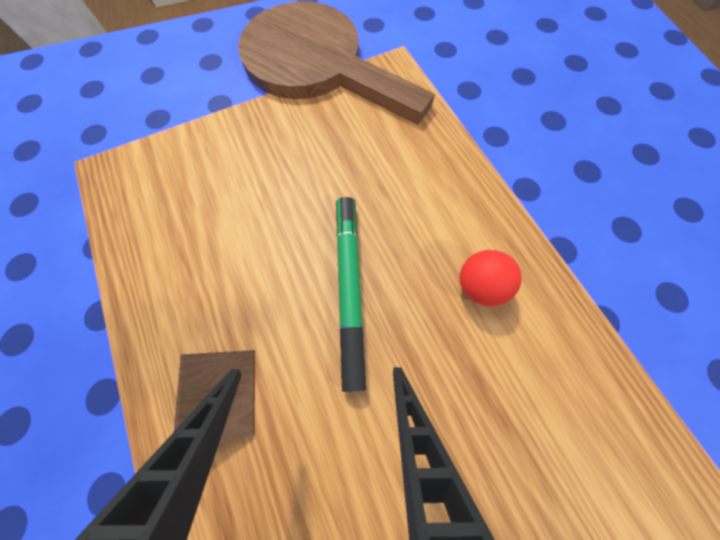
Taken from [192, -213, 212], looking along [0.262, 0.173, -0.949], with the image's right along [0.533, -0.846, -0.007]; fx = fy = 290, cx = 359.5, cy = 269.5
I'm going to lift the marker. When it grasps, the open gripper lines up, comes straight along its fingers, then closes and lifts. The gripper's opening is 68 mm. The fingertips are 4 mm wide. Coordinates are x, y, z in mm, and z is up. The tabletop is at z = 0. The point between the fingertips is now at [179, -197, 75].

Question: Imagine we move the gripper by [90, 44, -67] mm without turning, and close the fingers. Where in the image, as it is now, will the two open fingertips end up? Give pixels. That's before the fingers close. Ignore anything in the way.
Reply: [305, 234] and [393, 232]

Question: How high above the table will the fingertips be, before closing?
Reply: 7 mm

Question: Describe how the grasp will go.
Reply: It's held firmly, and lifts cleanly.

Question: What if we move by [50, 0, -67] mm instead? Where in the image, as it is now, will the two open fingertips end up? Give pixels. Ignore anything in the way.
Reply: [322, 307] and [418, 306]

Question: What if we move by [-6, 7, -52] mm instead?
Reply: [259, 373] and [369, 372]

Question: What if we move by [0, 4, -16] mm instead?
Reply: [246, 366] and [382, 365]

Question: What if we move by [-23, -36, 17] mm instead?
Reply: [260, 489] and [454, 487]

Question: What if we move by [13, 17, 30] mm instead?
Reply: [196, 317] and [379, 315]

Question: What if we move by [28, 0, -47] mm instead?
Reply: [298, 330] and [407, 329]

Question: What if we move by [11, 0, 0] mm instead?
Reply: [256, 349] and [405, 348]
